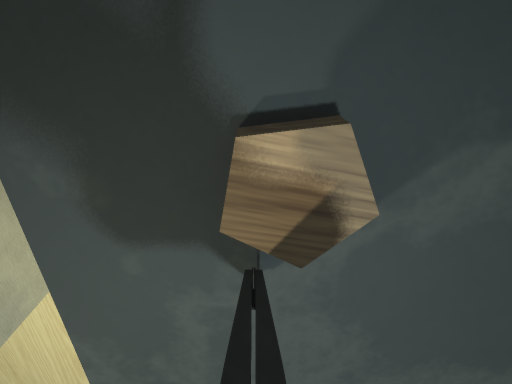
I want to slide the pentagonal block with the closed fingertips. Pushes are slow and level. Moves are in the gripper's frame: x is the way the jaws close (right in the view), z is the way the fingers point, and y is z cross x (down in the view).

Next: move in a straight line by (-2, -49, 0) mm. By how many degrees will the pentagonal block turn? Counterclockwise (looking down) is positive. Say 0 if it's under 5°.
-27

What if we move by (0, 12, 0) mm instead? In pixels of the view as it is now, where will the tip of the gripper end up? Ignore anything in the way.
(253, 292)
